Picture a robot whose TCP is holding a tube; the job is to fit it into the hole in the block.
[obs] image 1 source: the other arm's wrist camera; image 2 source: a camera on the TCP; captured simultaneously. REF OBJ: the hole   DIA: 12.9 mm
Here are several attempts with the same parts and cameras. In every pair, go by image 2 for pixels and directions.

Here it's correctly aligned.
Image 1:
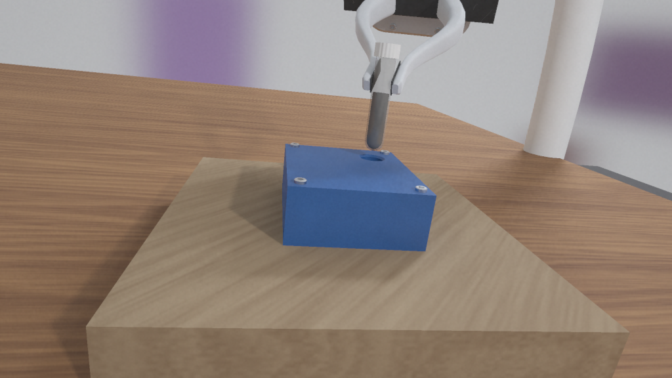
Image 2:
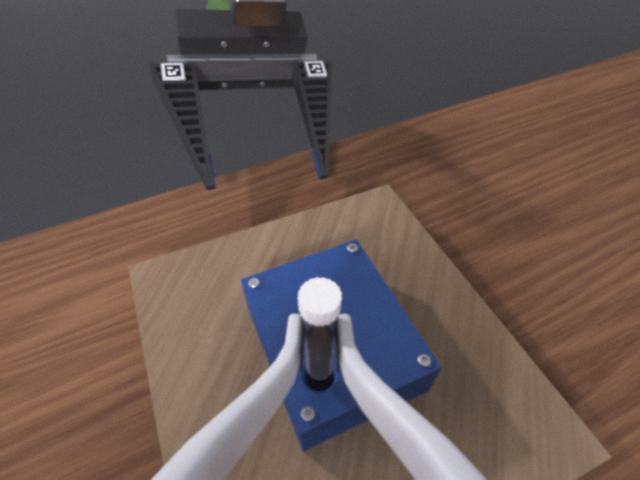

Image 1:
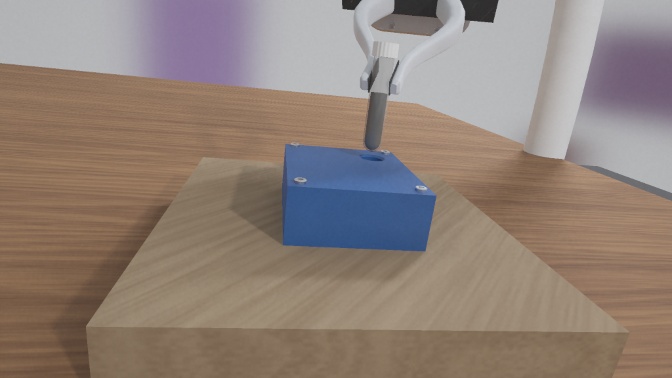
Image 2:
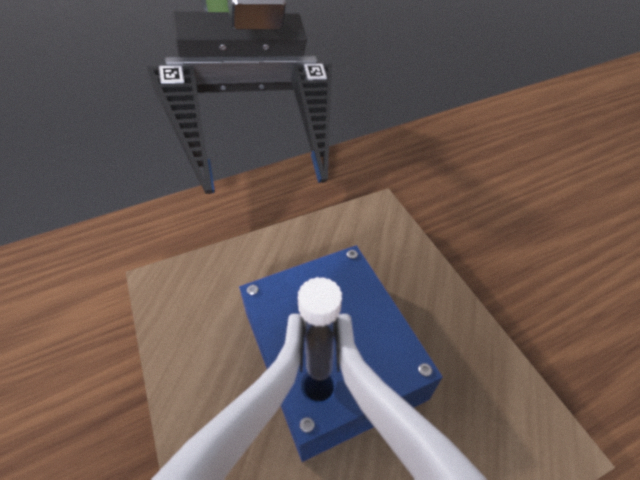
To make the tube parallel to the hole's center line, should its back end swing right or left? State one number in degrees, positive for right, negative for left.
0
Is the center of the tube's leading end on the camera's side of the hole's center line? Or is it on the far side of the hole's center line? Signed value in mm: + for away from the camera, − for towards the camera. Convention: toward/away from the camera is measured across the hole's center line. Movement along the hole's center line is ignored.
4
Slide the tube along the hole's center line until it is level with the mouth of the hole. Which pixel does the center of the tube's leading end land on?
[319, 375]
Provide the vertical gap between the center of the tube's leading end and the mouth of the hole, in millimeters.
5 mm

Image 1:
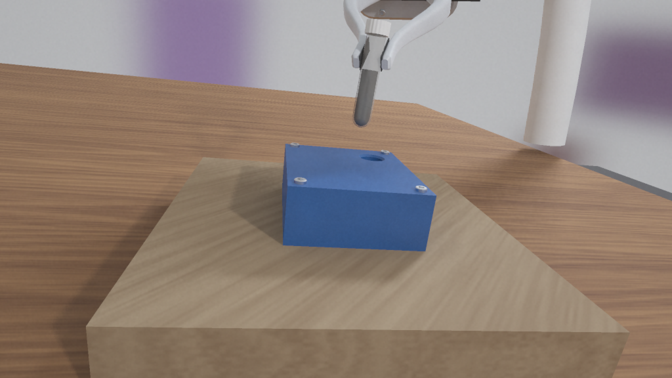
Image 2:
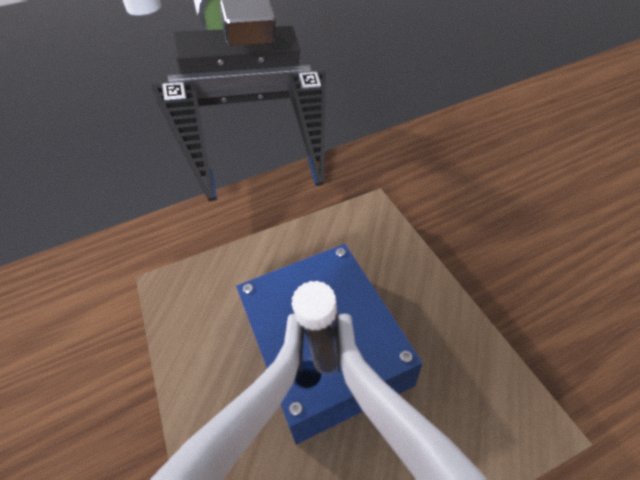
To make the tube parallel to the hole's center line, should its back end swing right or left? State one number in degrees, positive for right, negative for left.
3
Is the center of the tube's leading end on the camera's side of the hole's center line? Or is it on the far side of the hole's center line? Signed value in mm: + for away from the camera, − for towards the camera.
-5
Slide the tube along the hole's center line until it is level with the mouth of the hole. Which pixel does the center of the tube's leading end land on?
[329, 380]
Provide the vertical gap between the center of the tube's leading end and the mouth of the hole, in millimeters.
16 mm
